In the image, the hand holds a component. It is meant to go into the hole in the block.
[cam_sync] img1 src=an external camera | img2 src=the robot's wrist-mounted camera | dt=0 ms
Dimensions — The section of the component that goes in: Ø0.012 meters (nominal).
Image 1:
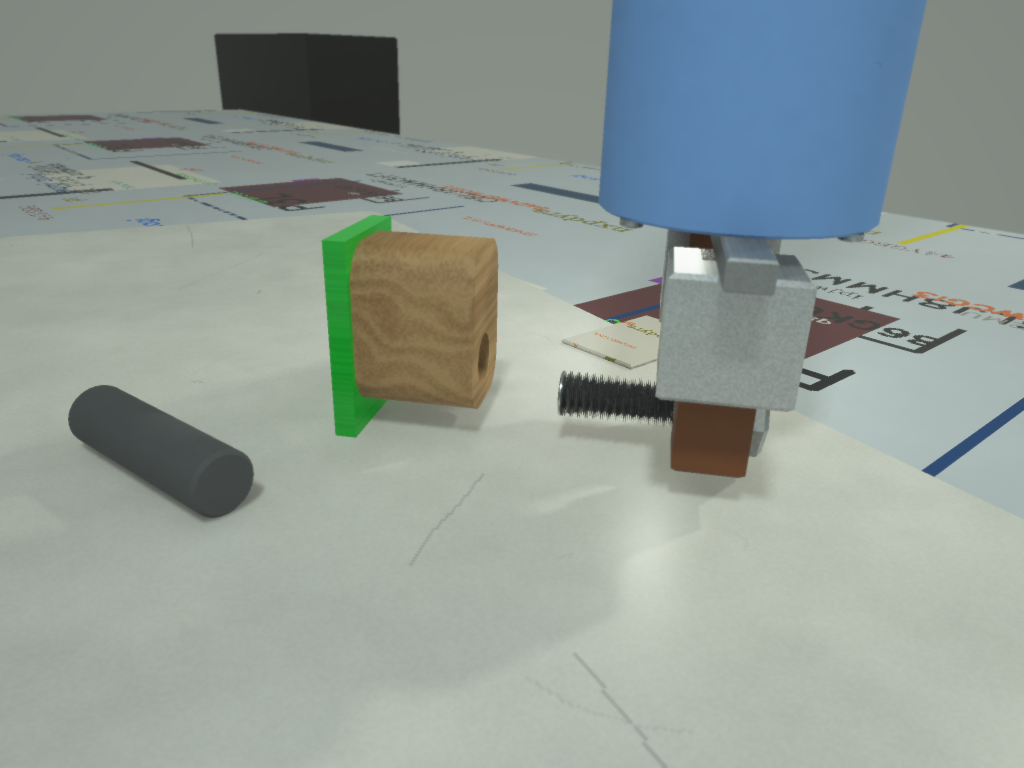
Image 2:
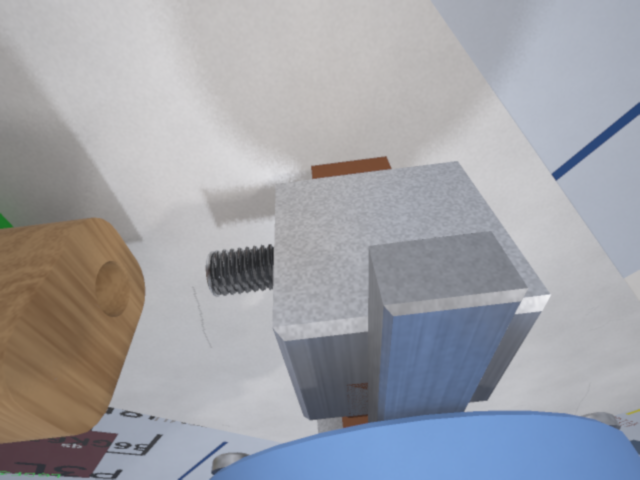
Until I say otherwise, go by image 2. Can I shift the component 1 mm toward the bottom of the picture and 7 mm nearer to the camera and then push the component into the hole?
Yes. It's already straight, so go ahead.
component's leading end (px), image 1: (560, 392)
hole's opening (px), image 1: (483, 357)
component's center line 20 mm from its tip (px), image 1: (640, 400)
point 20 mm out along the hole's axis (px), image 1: (560, 364)
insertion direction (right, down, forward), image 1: [-0.98, -0.10, 0.16]
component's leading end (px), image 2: (213, 273)
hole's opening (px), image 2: (114, 288)
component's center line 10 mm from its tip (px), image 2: (252, 269)
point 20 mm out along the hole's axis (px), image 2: (198, 278)
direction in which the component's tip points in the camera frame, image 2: [-0.99, 0.12, 0.02]
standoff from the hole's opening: 21 mm
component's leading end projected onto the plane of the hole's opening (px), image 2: (131, 283)
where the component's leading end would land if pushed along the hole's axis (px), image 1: (479, 384)
